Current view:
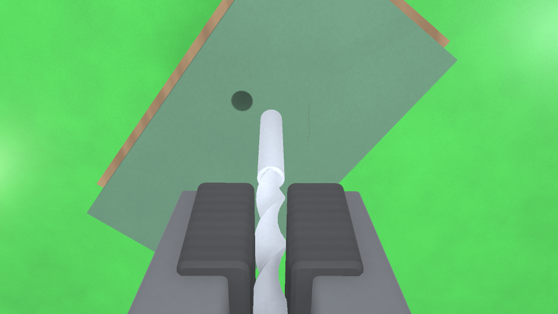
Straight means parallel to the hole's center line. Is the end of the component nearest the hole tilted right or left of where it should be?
left
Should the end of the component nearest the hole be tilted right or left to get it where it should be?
right
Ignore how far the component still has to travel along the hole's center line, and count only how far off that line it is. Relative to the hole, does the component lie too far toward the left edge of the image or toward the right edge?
It lies too far toward the right edge.
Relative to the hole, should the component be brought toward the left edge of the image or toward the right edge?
It should be brought toward the left edge.
